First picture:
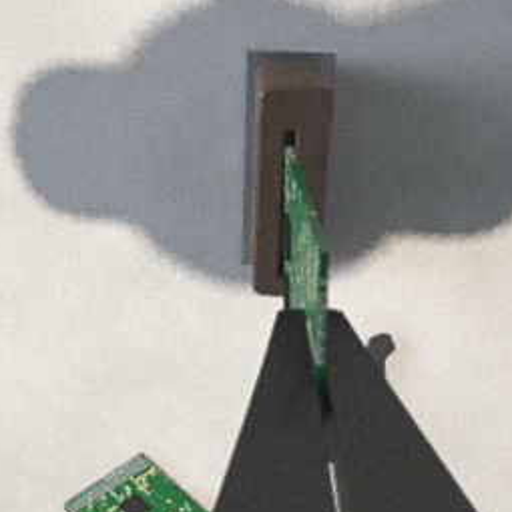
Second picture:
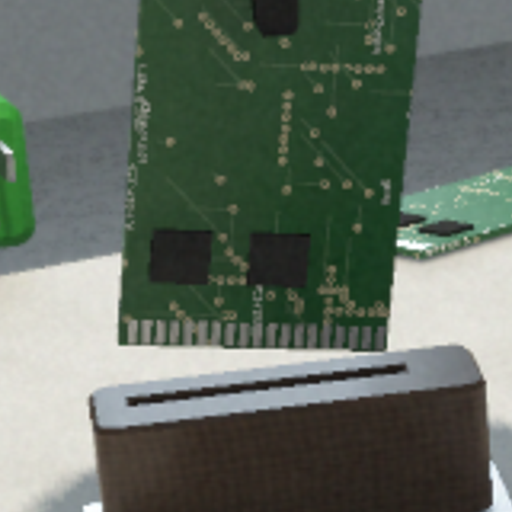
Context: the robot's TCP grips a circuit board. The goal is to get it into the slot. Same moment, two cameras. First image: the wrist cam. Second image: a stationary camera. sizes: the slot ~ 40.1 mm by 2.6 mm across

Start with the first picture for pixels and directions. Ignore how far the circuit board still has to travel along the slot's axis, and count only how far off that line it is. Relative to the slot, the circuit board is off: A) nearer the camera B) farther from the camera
B
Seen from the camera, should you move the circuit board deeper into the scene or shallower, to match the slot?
Shallower
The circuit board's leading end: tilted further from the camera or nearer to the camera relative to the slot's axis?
further
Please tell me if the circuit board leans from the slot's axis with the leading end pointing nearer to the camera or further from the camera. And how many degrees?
9° further
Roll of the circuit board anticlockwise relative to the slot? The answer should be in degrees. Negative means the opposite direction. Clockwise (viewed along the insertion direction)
2
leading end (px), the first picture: (288,226)
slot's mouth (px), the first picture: (286,208)
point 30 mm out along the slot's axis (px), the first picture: (295,274)
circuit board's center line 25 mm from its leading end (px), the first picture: (297,266)
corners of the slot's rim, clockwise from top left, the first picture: (285,131), (296,131), (288,279), (278,279)
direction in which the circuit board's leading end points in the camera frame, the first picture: [0.03, -0.23, 0.97]
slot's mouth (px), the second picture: (267,384)
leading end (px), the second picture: (252,347)
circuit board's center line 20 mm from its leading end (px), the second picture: (263,215)
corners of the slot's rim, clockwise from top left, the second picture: (129,398), (402,364), (405,371), (130,405)
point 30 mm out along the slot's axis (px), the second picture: (249,189)
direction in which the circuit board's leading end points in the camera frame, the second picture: [-0.11, 0.92, 0.37]
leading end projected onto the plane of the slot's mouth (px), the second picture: (256,386)
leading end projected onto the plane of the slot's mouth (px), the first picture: (286,214)
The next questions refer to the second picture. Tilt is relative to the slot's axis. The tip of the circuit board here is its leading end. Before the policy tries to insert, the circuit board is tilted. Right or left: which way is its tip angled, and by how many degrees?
Left, 9 degrees
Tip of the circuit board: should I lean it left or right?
Right.
